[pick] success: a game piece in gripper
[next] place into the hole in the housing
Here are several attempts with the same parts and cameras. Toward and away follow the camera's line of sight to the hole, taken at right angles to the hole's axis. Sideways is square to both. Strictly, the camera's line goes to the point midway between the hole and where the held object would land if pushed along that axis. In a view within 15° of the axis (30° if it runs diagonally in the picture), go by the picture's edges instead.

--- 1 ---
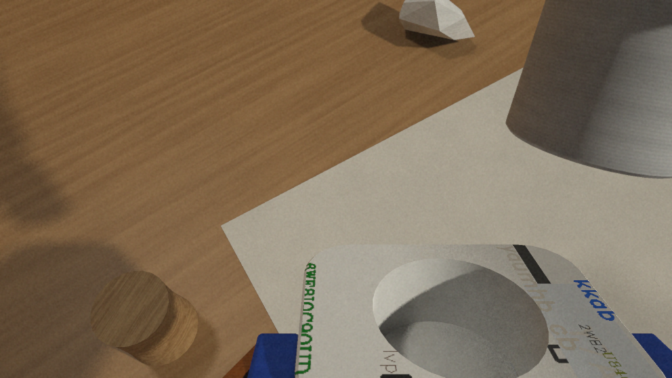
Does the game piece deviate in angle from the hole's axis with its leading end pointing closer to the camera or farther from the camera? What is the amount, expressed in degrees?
5.5° closer
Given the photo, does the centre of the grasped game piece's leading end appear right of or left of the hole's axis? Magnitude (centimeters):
1.14 cm right
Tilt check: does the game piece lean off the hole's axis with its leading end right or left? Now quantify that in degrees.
6.0° left
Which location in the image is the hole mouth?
(456, 310)

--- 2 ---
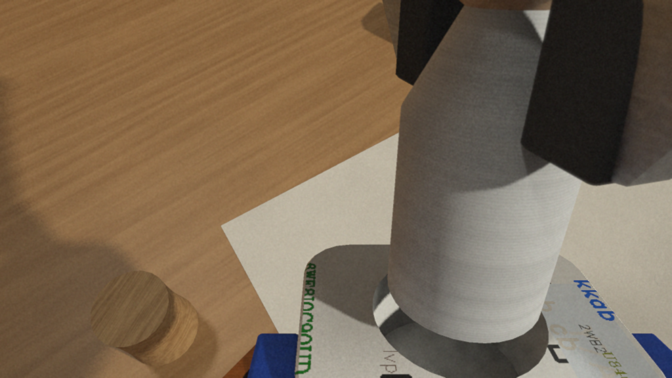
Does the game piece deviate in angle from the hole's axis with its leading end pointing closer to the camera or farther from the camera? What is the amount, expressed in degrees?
0.0°
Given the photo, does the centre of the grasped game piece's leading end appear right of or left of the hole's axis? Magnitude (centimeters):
0.00 cm
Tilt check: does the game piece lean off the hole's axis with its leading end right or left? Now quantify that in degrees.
0.0°
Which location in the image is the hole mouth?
(456, 310)

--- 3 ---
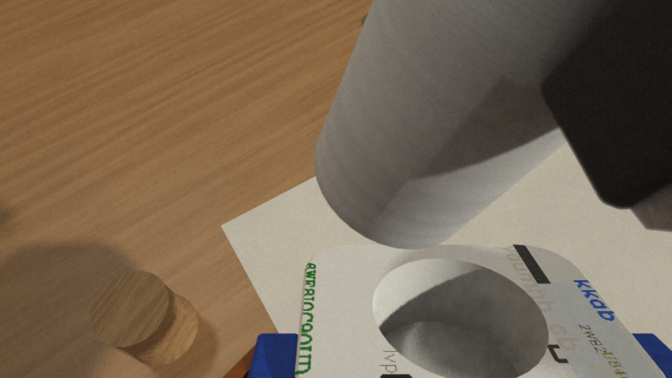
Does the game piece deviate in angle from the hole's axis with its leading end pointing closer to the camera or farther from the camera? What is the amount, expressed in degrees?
26.0° farther
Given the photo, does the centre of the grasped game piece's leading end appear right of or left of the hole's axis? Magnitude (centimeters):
1.10 cm left
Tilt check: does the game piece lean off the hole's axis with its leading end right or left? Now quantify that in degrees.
22.7° left
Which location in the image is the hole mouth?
(456, 310)

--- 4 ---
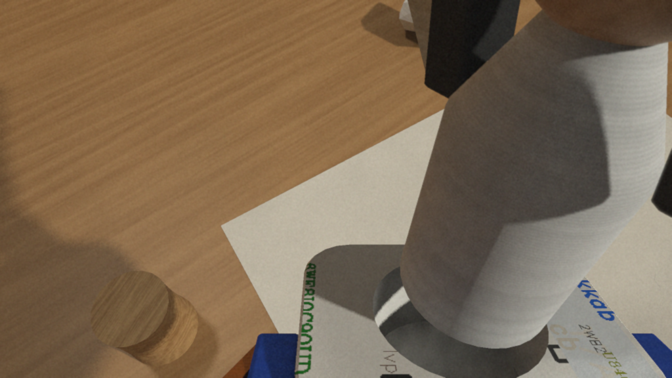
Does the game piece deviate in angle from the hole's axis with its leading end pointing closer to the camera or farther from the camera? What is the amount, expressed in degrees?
12.6° farther
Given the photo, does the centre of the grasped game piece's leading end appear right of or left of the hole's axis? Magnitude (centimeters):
0.14 cm right
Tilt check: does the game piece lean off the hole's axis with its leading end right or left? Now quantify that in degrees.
9.3° left
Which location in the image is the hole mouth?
(456, 310)

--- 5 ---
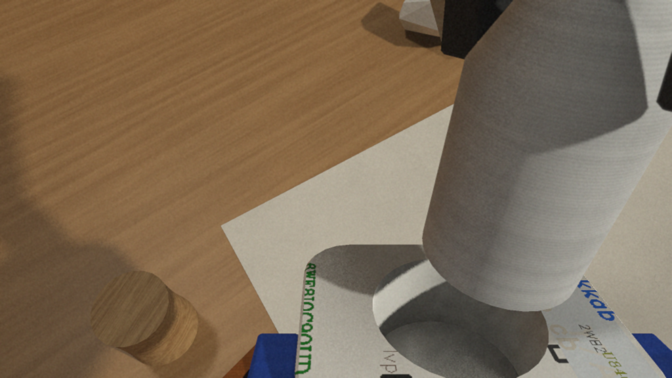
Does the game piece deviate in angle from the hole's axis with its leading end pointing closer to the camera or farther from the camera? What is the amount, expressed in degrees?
6.1° farther
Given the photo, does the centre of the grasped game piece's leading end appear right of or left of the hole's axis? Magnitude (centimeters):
0.37 cm right
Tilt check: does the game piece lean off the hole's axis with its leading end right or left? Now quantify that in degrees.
6.1° left
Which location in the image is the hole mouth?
(456, 310)

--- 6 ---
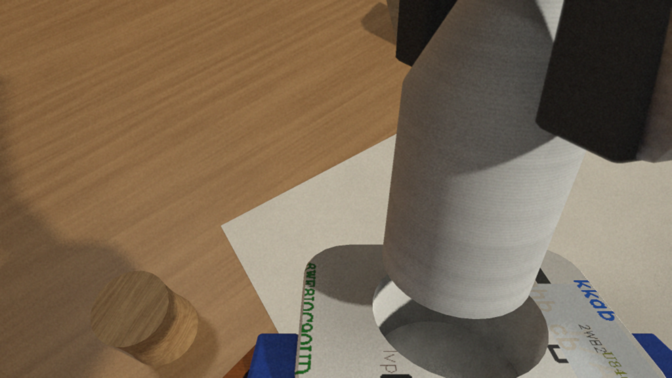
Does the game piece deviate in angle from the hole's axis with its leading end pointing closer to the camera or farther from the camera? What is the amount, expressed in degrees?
4.0° farther
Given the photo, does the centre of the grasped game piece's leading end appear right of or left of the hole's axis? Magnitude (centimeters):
0.15 cm left
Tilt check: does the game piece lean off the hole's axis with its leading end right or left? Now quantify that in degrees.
3.1° left
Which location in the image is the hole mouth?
(456, 310)

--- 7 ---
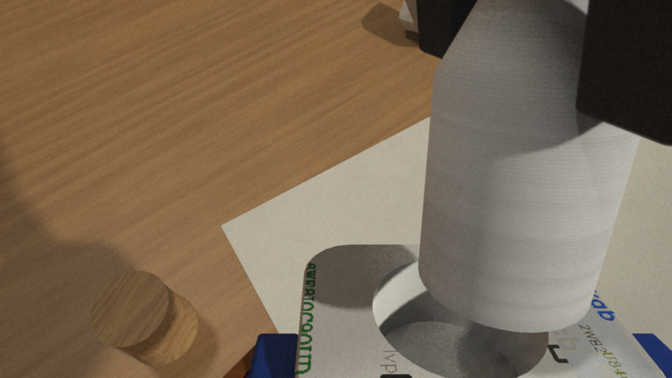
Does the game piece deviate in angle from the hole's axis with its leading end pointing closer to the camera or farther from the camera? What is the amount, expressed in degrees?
3.0° closer
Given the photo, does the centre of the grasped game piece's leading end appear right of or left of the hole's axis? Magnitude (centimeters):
0.46 cm right
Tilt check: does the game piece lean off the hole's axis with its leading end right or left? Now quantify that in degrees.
2.3° right
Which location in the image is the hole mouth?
(456, 310)

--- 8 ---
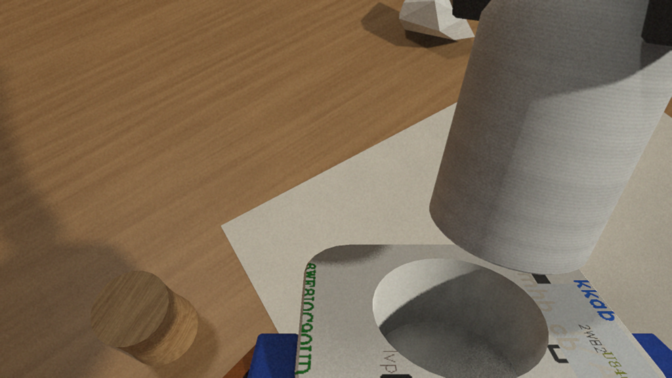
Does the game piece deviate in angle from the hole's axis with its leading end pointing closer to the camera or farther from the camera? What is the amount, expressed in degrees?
2.9° closer
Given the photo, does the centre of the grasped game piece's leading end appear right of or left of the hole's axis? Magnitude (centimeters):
0.41 cm right
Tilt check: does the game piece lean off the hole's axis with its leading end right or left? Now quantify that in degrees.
6.6° left
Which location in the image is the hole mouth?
(456, 310)
